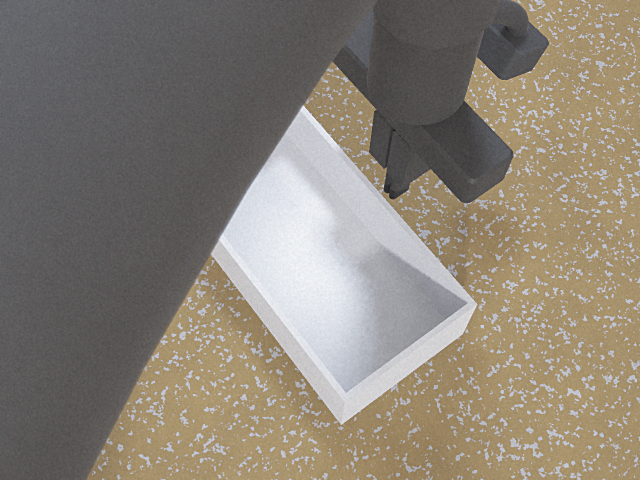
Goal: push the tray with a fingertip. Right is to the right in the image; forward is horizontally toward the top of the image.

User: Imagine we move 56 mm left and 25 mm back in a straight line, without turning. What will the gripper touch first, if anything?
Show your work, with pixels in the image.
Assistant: Path of the gripper's tip: [396, 189] to [314, 221]
Height above the table: 36 mm to 36 mm
After 12 mm, a finger hits the tray at [371, 183].
Answer: The tray
